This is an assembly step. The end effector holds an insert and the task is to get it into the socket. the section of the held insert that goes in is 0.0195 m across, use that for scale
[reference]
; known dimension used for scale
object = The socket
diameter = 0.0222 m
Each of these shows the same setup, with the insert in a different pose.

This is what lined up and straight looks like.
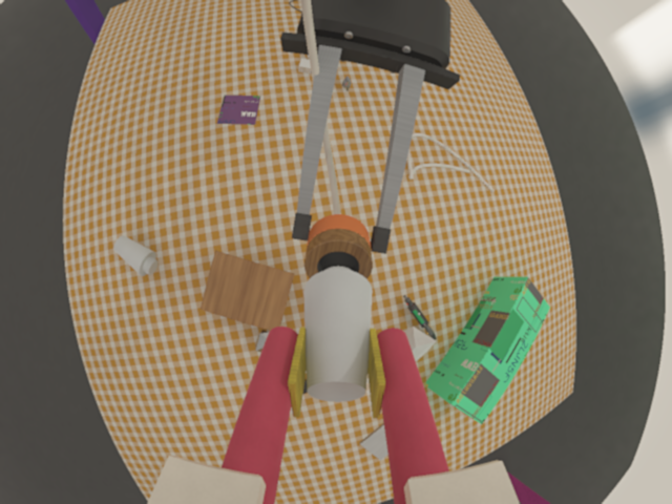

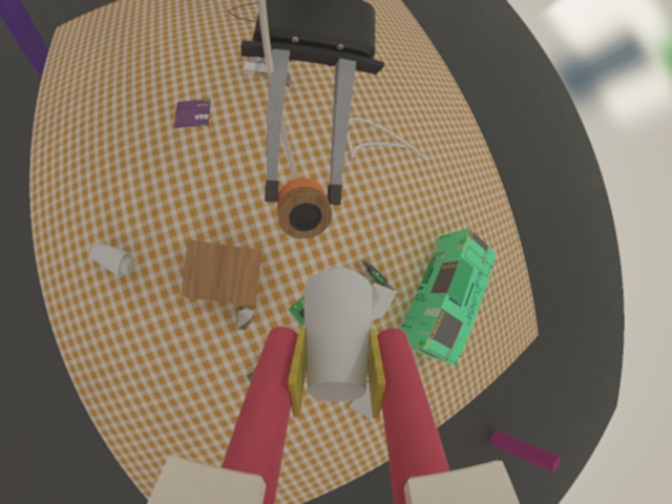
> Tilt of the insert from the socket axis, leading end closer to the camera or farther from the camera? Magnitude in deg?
3° farther
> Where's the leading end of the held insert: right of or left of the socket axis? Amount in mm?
8.5 mm right
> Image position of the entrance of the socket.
(305, 217)
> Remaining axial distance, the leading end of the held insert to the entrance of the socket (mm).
58.6 mm

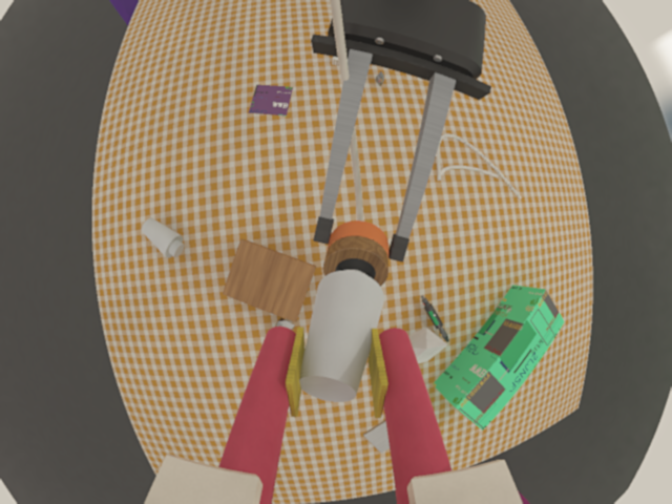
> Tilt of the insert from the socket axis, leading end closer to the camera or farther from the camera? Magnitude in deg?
6° farther
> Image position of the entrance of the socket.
(355, 272)
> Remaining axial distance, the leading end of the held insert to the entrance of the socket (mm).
12.2 mm

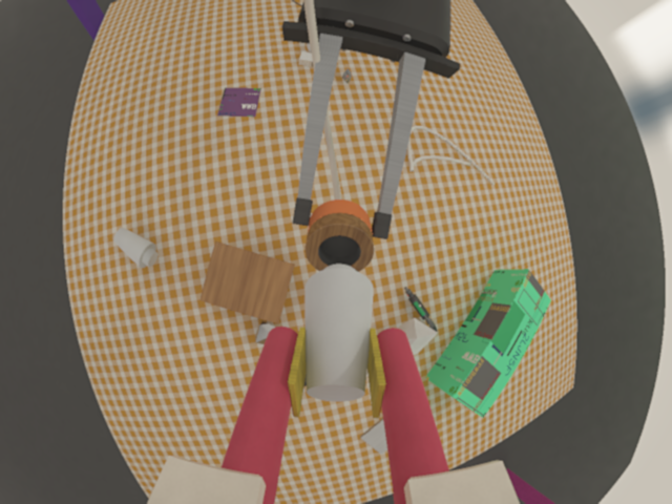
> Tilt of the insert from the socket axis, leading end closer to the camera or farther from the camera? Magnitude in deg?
3° closer
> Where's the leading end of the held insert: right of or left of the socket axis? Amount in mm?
0.1 mm right
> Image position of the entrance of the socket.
(339, 252)
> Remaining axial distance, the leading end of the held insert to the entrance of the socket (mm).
13.3 mm

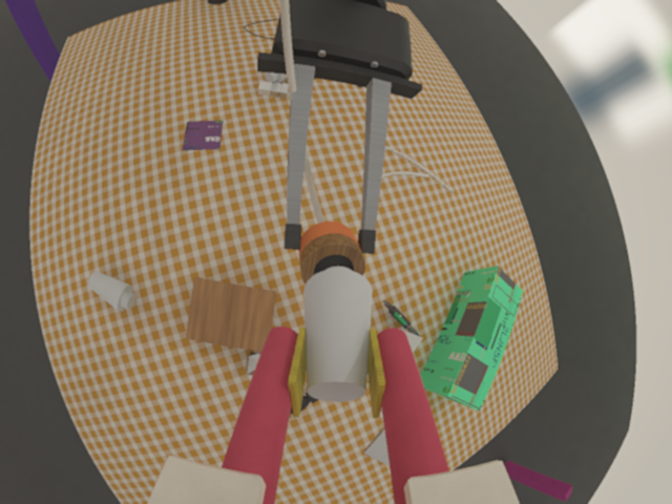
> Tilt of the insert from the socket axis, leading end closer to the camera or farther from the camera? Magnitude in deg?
2° closer
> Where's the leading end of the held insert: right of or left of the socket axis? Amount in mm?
1.0 mm right
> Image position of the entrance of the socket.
(333, 271)
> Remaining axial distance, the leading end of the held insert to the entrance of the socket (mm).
12.9 mm

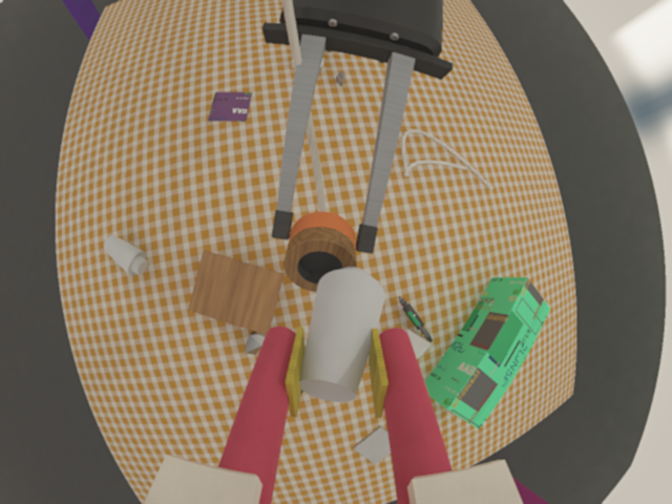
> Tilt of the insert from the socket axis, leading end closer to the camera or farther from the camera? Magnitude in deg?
0°
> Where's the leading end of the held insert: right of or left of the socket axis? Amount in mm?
16.7 mm right
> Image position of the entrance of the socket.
(320, 268)
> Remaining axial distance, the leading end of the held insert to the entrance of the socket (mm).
2.0 mm
